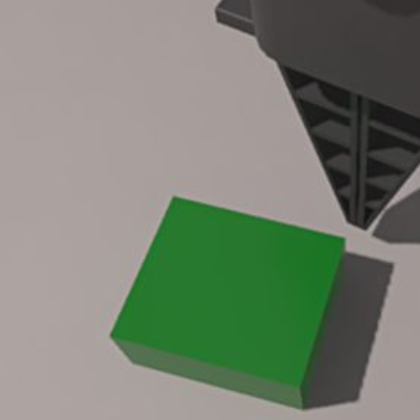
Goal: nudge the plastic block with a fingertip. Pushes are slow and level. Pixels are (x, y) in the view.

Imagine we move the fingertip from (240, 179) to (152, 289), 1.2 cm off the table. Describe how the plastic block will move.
It slides, and turns counterclockwise by about 40° (seen from above).
